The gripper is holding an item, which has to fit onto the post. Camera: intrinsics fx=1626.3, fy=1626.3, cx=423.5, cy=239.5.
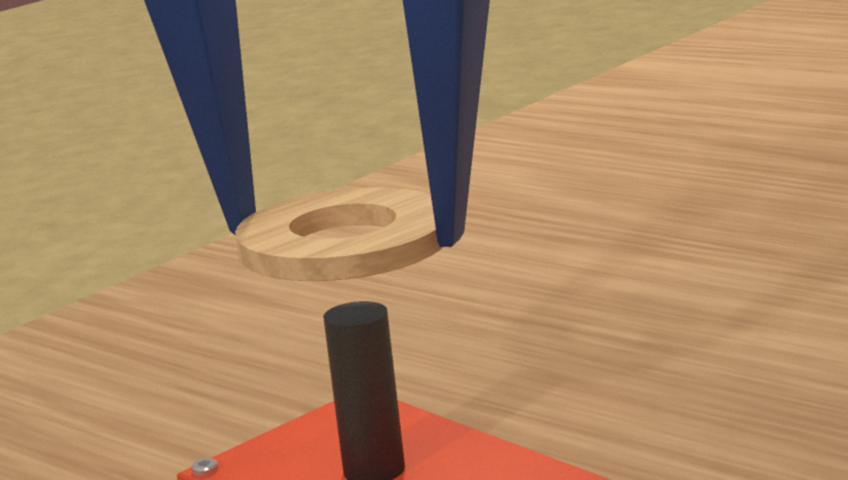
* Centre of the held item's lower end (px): (345, 243)
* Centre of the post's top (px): (355, 313)
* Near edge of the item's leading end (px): (349, 279)
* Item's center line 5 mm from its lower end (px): (343, 223)
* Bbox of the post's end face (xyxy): [323, 301, 387, 325]
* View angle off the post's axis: 68°
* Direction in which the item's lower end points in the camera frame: [0.09, 0.94, 0.32]
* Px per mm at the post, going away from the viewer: 1.5
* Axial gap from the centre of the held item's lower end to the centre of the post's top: 18.9 mm
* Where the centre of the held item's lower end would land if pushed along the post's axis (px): (354, 314)
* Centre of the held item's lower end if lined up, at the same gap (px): (346, 241)
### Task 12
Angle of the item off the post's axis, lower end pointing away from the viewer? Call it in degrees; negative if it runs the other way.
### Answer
0
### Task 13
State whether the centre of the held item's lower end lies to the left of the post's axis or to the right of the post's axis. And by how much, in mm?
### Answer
Left, 0.4 mm
